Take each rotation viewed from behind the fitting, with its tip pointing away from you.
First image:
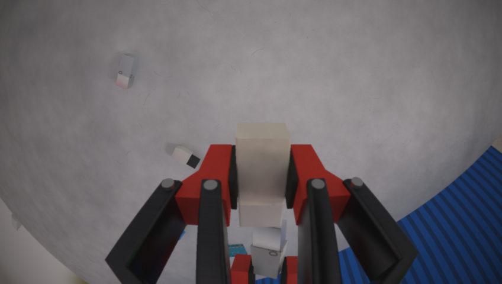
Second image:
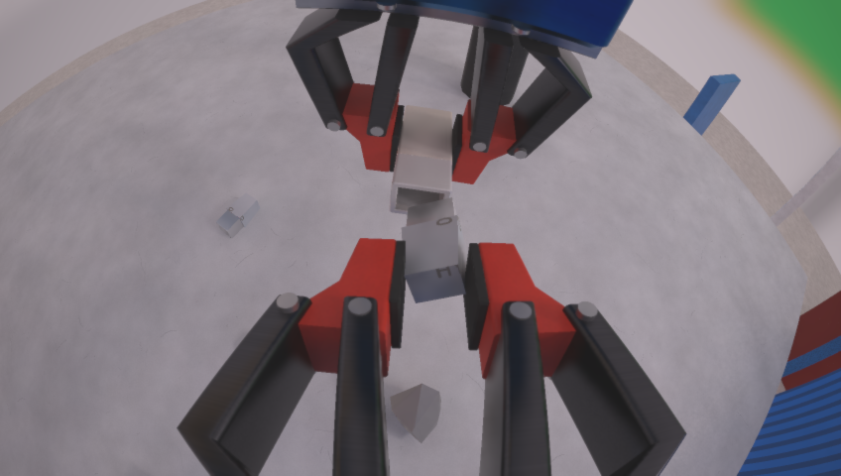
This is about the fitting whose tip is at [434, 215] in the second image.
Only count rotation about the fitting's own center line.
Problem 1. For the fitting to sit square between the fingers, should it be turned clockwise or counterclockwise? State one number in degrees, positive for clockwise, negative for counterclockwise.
17
